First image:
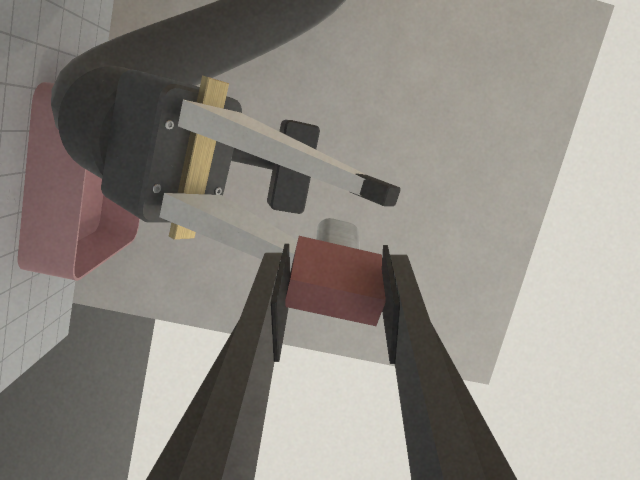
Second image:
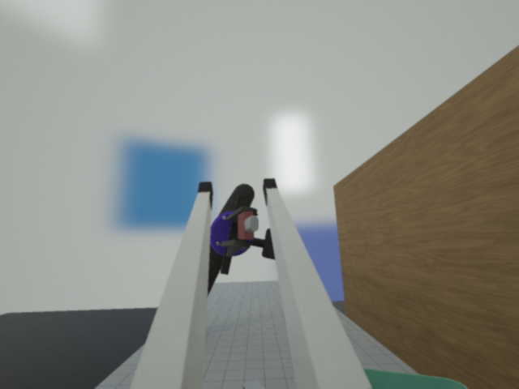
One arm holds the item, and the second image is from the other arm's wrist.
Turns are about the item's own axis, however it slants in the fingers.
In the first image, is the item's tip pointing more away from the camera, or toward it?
away
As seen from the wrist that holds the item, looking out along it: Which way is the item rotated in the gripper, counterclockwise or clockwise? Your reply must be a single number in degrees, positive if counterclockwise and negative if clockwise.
-13
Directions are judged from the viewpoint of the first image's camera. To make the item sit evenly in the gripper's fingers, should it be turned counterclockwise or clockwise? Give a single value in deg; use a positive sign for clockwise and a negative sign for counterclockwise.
-13
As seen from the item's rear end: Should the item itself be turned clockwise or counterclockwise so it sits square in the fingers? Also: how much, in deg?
13° counterclockwise
